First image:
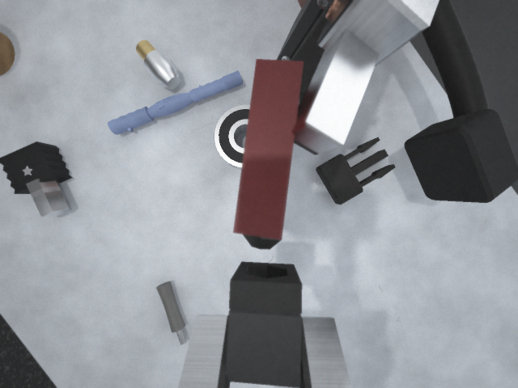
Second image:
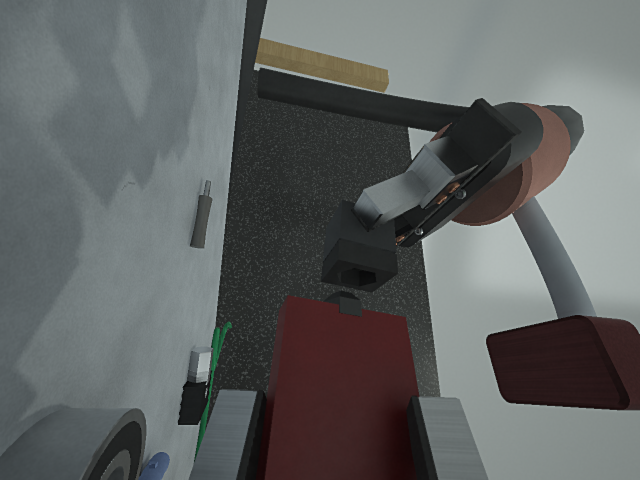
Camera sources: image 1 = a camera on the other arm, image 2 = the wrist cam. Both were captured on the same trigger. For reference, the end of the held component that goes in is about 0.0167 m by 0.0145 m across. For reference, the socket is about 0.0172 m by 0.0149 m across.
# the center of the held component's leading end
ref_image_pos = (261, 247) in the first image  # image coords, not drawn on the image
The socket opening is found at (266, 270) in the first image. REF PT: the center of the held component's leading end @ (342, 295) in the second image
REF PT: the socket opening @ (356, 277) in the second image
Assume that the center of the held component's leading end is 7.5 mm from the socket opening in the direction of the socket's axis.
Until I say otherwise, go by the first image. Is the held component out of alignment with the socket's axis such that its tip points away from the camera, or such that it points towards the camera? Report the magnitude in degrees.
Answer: Away, 2.1°
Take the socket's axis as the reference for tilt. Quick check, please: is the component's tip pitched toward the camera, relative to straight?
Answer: No
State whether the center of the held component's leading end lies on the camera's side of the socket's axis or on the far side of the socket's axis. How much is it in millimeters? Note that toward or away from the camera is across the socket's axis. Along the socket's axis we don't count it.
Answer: Far side, 4.9 mm
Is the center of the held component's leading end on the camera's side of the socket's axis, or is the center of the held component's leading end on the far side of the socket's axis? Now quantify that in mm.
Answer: Far side, 4.9 mm
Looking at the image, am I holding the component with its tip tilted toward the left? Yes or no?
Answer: Yes
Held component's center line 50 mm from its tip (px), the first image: (277, 120)
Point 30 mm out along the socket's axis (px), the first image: (269, 188)
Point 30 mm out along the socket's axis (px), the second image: (355, 358)
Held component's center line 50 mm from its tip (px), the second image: (344, 465)
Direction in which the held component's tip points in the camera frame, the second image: [0.04, -0.79, 0.61]
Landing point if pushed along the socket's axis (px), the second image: (343, 277)
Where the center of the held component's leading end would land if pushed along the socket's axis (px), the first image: (260, 267)
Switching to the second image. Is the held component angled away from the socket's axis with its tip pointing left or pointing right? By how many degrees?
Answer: Left, 3.8°
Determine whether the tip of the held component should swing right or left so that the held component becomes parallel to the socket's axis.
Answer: Right
